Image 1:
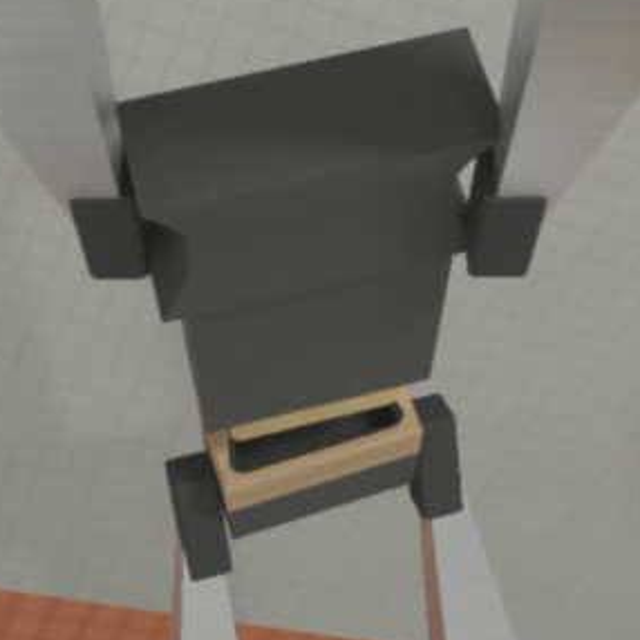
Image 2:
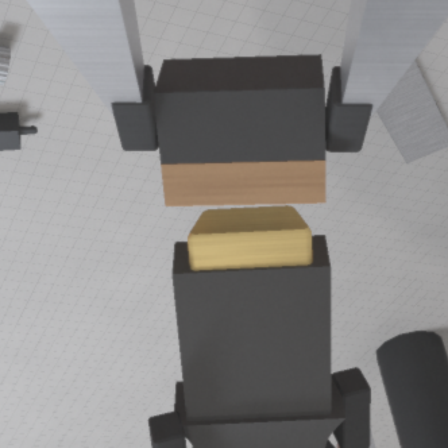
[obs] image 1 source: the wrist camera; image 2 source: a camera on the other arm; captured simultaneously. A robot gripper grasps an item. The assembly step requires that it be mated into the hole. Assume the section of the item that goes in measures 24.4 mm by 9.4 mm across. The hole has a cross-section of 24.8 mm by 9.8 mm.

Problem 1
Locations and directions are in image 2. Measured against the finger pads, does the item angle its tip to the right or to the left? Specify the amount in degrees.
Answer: 0 degrees
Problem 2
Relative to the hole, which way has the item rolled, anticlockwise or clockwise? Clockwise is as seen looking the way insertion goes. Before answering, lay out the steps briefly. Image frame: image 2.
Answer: Across its tip, its midline runs from [192, 222] to [305, 216]
Matched to the hole, that would run from [192, 220] to [305, 218]
So it's rolled about 3° clockwise
So: Clockwise
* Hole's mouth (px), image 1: [308, 414]
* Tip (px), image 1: [308, 393]
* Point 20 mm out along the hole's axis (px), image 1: [308, 360]
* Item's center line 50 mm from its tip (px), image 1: [309, 224]
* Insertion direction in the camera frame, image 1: [0.00, 0.48, 0.88]
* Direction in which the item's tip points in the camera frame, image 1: [0.00, 0.49, 0.87]
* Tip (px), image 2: [248, 219]
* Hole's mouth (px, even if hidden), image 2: [246, 185]
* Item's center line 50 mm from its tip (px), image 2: [258, 406]
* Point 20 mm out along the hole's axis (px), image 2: [251, 269]
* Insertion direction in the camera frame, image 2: [-0.05, -0.89, -0.45]
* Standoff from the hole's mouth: 7.9 mm
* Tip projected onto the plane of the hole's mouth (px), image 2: [246, 185]
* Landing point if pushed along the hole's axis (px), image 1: [308, 413]
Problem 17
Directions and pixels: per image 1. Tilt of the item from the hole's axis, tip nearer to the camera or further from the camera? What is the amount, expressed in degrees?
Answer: 0 degrees
